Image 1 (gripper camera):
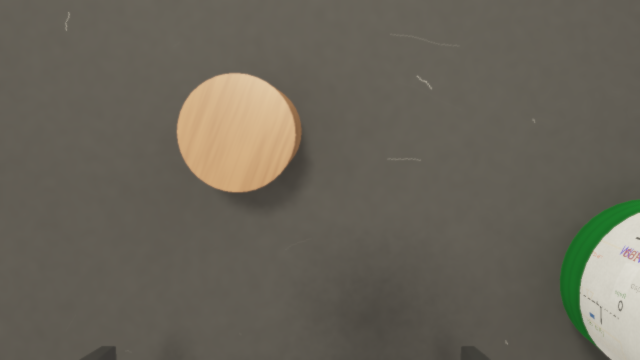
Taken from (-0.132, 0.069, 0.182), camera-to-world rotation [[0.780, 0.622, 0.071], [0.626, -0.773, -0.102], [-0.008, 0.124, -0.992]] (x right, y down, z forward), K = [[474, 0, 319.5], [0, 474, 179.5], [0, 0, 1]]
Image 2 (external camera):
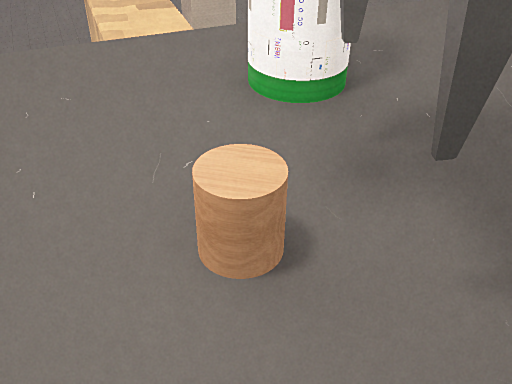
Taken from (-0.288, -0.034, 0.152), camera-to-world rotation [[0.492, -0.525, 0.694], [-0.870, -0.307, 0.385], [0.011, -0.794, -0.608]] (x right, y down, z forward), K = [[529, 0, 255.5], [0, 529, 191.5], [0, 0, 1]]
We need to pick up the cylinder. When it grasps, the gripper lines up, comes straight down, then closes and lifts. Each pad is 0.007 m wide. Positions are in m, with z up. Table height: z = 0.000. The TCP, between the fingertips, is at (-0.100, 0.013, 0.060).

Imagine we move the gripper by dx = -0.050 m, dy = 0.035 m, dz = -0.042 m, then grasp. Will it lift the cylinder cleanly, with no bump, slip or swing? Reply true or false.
true
